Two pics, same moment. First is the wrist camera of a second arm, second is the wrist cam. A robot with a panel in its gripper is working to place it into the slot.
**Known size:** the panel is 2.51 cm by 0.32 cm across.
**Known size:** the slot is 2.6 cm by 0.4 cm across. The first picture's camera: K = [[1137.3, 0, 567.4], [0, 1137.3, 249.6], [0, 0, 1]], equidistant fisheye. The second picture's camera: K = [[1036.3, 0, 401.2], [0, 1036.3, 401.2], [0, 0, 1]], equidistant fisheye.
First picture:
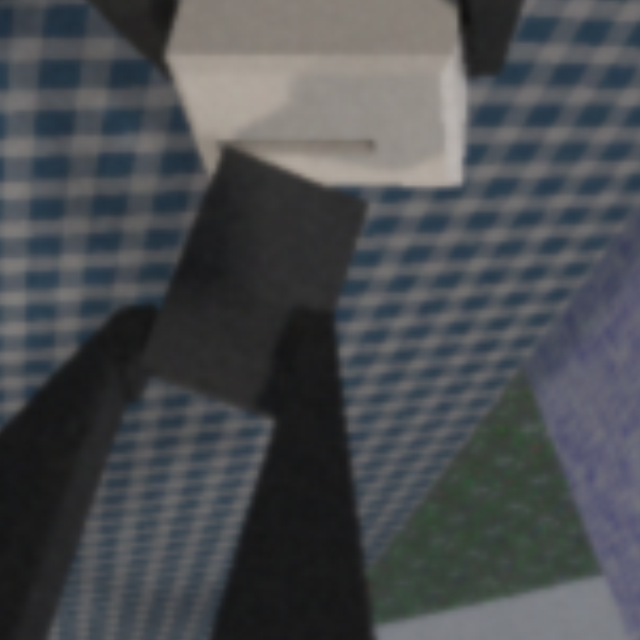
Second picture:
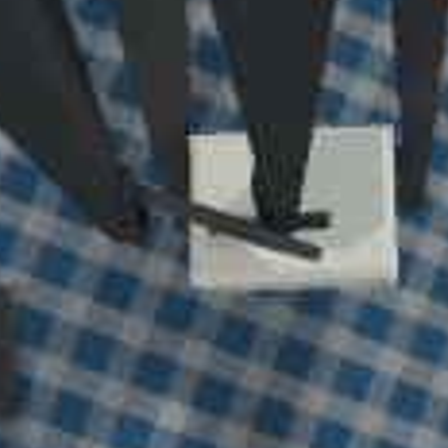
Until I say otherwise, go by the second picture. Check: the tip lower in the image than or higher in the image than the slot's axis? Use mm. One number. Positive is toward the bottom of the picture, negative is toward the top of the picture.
3
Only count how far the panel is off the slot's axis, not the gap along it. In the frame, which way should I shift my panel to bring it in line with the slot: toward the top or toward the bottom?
top
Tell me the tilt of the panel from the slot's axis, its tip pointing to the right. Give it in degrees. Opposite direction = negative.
11
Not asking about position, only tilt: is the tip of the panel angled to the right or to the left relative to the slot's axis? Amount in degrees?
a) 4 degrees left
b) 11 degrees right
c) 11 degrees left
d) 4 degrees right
b
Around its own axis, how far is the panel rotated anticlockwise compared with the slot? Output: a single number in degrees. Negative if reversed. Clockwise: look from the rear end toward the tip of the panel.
-23
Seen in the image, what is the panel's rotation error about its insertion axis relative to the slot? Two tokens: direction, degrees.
clockwise 23
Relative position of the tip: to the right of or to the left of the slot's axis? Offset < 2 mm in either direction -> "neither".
neither
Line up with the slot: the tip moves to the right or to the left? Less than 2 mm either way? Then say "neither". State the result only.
neither
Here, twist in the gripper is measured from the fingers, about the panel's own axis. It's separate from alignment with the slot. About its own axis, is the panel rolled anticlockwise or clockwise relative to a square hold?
Clockwise
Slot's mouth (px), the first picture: [295, 146]
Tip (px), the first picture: [296, 177]
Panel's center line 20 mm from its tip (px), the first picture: [257, 284]
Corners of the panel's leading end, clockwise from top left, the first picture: [225, 143], [370, 201], [365, 210], [222, 153]
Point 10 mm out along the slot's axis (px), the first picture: [286, 199]
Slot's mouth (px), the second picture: [268, 222]
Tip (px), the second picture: [267, 235]
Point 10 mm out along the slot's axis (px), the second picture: [261, 215]
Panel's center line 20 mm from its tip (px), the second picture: [232, 224]
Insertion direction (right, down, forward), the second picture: [0.02, -0.03, 1.00]
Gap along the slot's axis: 4 mm
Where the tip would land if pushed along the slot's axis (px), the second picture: [269, 237]
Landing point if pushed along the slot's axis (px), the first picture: [298, 158]
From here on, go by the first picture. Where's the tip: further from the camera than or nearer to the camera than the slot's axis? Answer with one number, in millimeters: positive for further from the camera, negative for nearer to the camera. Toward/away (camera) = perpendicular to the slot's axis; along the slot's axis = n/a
3
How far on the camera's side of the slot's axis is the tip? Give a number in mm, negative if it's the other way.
-3
